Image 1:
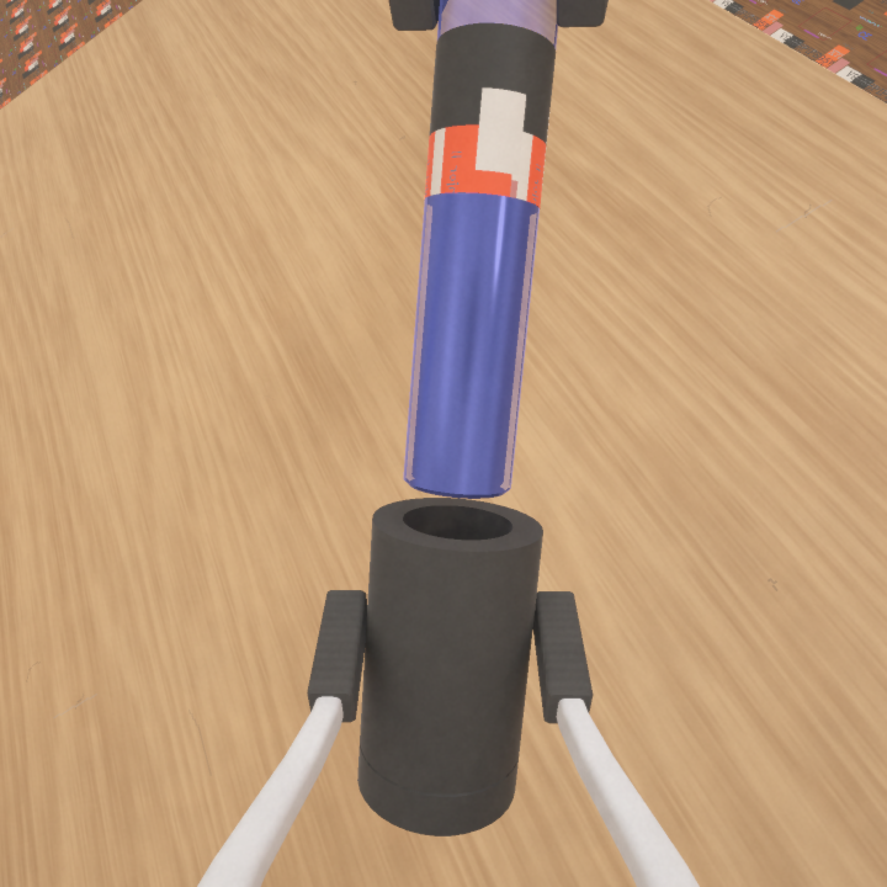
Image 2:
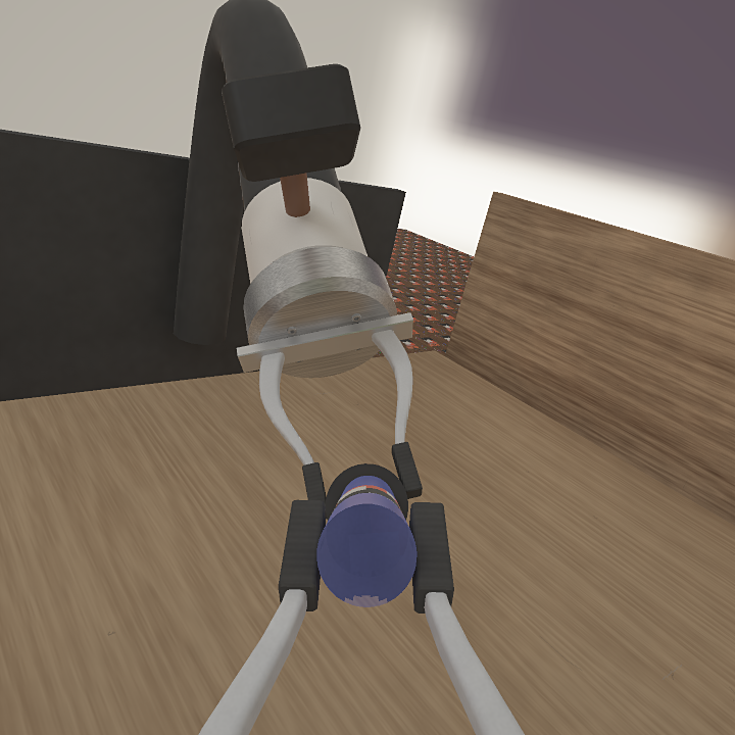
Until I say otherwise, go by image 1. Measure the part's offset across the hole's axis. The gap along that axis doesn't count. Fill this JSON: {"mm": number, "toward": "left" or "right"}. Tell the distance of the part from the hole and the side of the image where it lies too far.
{"mm": 0.8, "toward": "left"}
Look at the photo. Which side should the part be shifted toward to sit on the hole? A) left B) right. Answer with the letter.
B
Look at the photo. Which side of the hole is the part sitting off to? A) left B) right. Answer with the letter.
A
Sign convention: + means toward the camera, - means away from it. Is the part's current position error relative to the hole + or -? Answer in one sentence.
The error is +.
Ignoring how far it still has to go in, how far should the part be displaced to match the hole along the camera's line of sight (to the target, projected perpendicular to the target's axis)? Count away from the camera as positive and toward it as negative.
+1.7 mm
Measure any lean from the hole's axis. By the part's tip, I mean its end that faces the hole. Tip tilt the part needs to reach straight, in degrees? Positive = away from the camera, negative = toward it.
+2°
